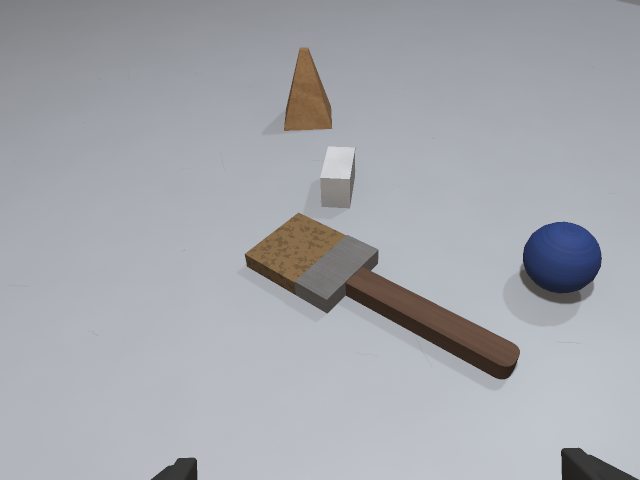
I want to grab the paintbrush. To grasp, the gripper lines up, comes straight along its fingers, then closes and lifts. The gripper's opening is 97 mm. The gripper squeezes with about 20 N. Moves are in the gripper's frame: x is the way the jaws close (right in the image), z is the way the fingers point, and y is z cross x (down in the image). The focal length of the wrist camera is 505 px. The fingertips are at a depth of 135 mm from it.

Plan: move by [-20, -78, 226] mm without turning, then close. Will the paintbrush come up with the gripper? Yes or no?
No

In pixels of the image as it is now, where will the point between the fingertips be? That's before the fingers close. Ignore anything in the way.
[317, 212]

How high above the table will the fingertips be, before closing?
19 mm

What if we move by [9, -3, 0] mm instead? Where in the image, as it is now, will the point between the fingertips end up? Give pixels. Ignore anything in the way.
[410, 459]

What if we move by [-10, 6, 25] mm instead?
[340, 452]

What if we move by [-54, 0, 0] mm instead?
[179, 475]

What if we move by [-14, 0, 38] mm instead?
[326, 419]

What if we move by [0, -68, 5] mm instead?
[367, 218]

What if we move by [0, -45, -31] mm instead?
[384, 324]

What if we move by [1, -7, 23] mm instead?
[374, 413]

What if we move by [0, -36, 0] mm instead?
[373, 335]
